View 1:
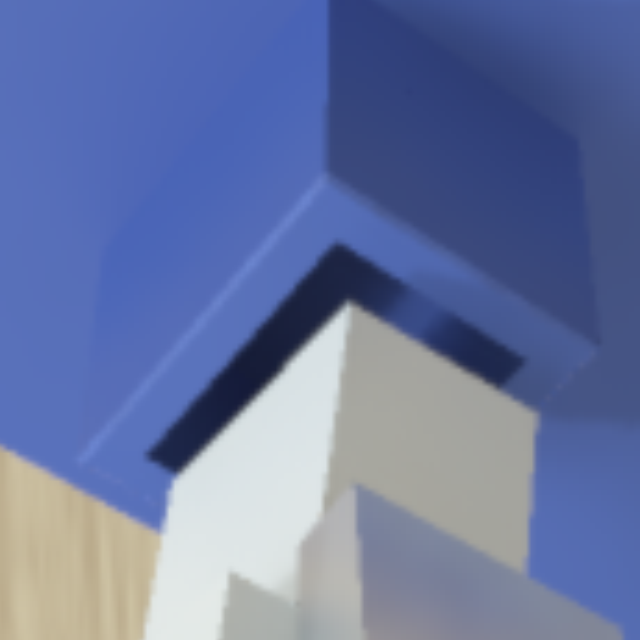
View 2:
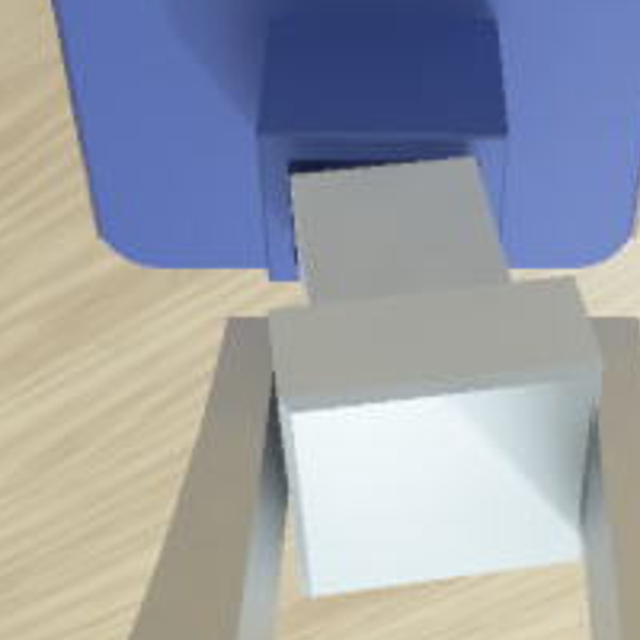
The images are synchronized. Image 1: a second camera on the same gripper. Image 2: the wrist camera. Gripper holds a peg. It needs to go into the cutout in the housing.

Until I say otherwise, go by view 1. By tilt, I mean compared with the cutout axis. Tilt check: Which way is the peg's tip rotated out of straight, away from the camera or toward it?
The tip is rotated 6° toward the camera.
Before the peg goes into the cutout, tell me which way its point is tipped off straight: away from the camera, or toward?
Toward
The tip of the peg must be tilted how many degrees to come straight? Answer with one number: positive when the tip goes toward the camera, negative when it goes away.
-6°
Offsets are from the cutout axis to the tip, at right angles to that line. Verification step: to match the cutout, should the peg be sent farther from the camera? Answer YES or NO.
NO
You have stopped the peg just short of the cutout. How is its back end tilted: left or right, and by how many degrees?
Left, 5°
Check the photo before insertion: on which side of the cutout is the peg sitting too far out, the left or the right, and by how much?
The right, 1 mm
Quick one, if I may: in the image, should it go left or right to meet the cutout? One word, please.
left
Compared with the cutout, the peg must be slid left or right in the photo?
Left
